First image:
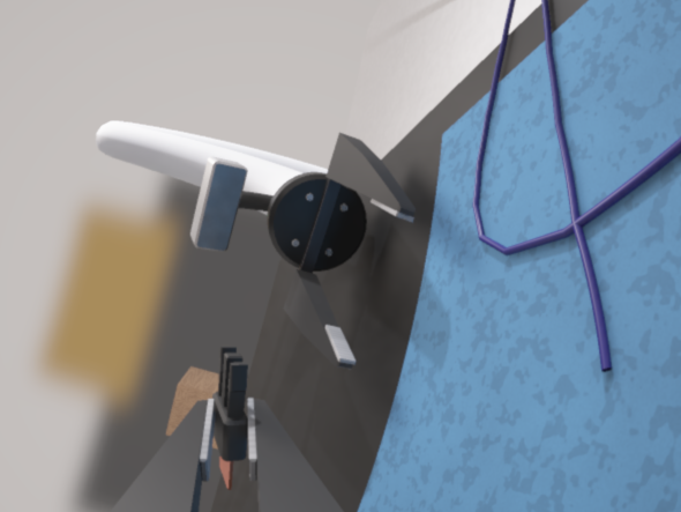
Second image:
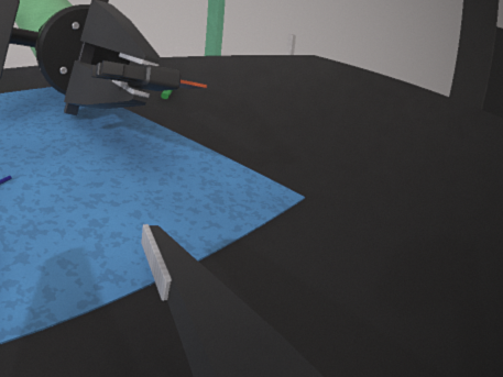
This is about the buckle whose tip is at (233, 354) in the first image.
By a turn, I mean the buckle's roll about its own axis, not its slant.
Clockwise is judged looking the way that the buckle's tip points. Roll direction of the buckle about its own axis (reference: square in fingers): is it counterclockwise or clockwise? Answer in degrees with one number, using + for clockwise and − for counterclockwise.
14
